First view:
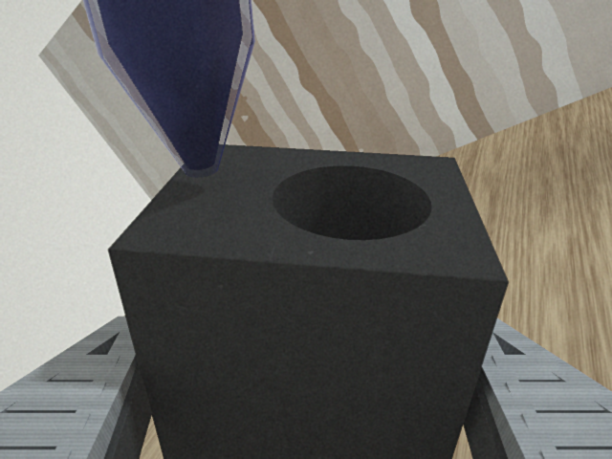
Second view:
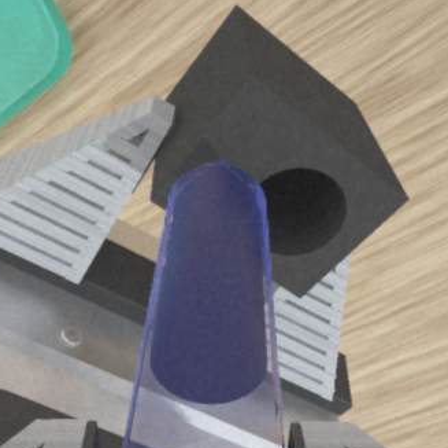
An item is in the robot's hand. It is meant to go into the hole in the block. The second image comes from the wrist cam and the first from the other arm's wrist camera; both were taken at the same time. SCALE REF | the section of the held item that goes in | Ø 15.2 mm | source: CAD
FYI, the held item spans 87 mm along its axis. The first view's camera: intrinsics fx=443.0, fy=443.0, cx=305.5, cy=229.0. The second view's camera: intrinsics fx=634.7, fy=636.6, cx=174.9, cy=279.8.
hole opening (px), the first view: (351, 197)
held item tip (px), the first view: (201, 170)
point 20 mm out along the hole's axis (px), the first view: (365, 7)
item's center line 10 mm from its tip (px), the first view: (185, 82)
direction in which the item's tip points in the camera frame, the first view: [0.04, 0.84, 0.54]
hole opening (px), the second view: (295, 213)
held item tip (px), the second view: (218, 170)
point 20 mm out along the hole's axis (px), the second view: (311, 278)
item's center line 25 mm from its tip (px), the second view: (214, 249)
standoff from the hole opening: 2.6 mm
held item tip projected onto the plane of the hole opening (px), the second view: (218, 163)
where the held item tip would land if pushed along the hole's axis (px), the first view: (204, 190)
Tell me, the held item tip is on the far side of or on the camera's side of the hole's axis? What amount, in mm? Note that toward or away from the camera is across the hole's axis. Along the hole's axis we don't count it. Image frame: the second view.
12.8 mm to the camera's side
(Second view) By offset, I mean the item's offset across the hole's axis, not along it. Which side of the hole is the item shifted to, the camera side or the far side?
The camera side, 12.8 mm.
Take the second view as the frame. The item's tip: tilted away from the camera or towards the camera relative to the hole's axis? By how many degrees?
1° away
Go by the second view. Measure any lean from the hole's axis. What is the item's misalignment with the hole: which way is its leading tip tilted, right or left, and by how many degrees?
Right, 3 degrees
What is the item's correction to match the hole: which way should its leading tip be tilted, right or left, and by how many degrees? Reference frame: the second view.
Left, 3 degrees
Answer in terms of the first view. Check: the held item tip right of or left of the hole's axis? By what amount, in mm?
17.3 mm left
